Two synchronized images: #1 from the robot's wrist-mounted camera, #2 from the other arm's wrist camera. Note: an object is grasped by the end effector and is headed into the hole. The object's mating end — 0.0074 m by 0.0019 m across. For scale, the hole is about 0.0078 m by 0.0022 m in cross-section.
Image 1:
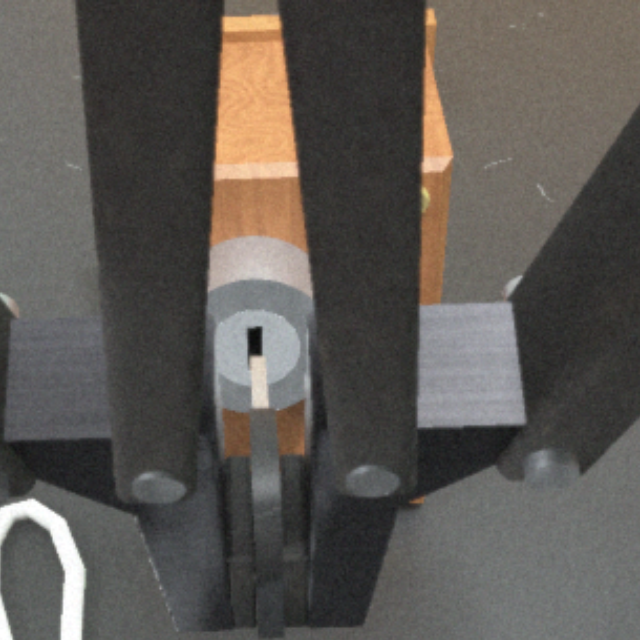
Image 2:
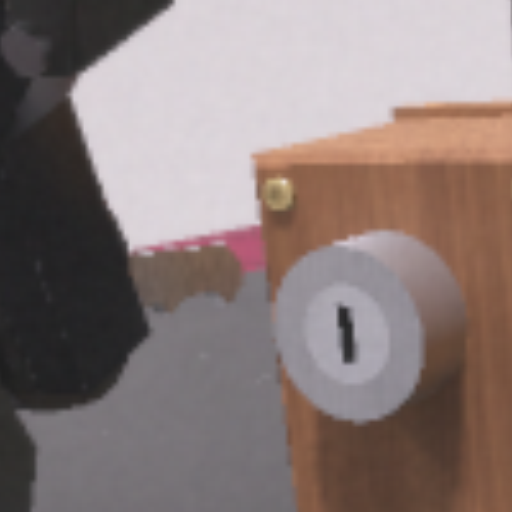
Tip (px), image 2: [236, 273]
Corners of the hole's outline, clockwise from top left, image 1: [246, 326], [261, 326], [263, 370], [248, 370]
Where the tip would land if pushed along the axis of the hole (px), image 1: [255, 276]
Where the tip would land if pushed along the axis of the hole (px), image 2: [339, 242]
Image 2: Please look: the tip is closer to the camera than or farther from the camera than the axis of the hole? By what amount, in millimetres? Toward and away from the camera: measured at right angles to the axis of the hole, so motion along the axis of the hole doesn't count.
3.8 mm closer
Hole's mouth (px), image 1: [254, 349]
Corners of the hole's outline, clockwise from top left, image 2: [336, 305], [350, 305], [357, 363], [343, 363]
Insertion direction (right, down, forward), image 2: [0.46, -0.31, 0.83]
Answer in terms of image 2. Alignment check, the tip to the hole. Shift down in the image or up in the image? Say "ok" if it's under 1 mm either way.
Down
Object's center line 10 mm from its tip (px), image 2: [185, 280]
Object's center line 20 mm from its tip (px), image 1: [262, 457]
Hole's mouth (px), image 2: [347, 334]
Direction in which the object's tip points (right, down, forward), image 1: [-0.02, -0.65, 0.76]
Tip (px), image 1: [258, 370]
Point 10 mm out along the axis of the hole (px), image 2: [304, 351]
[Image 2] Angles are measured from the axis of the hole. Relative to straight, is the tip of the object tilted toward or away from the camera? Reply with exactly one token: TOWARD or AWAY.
AWAY
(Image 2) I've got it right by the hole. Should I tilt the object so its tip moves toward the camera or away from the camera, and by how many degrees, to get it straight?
Tip toward the camera, 2°
